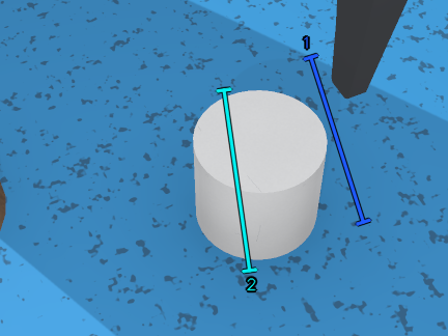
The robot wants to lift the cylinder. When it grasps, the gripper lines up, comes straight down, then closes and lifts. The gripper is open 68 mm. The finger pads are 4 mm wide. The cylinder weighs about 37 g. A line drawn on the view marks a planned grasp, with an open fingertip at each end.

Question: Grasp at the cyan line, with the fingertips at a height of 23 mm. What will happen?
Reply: It's held firmly, and lifts cleanly.
